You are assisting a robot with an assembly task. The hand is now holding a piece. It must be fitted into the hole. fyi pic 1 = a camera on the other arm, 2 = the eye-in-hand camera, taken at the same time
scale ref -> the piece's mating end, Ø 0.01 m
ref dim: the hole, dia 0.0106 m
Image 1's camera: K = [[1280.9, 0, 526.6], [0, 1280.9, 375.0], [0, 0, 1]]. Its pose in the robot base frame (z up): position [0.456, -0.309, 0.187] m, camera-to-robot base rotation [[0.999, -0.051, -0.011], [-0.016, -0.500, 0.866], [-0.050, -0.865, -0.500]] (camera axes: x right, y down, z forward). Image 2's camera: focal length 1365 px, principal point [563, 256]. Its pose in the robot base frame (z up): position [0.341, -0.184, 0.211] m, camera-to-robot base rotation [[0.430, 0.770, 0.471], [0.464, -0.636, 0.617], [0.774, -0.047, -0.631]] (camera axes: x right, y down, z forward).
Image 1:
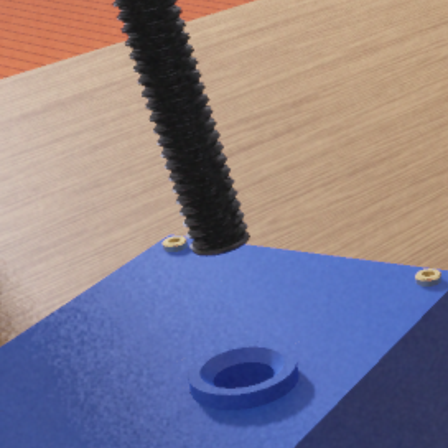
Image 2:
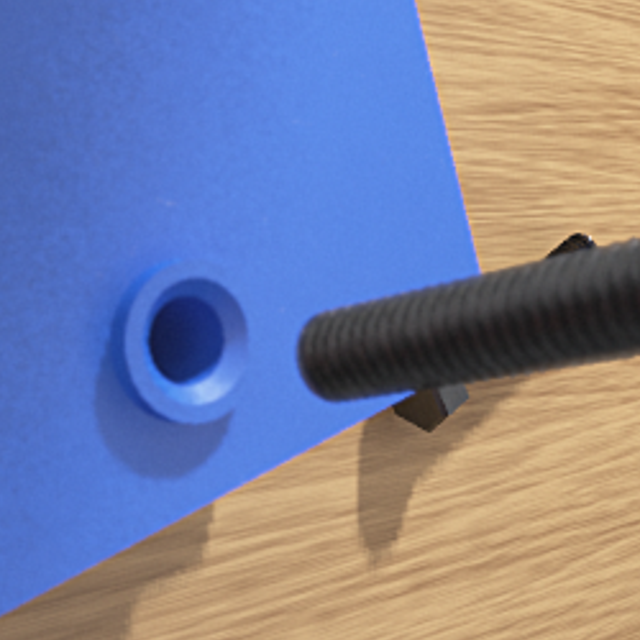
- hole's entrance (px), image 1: [242, 367]
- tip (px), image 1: [221, 245]
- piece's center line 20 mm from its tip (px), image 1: [185, 128]
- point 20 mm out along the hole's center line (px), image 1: [223, 263]
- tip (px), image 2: [331, 357]
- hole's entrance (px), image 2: [197, 340]
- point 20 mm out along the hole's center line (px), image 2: [311, 339]
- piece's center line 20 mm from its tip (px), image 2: [463, 331]
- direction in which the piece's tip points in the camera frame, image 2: [-0.73, 0.17, 0.66]
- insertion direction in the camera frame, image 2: [-0.77, 0.05, 0.63]
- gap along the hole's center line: 24.1 mm
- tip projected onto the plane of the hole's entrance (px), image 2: [191, 357]
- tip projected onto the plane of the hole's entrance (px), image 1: [245, 372]
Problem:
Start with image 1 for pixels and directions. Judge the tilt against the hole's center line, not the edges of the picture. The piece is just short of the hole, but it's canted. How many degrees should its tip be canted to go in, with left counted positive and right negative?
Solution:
+6°
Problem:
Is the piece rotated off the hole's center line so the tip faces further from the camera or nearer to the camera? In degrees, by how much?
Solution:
4 degrees nearer
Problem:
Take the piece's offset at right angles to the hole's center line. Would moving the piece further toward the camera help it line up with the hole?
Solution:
No
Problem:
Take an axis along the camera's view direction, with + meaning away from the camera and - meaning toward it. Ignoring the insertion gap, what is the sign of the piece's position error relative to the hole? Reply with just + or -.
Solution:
-
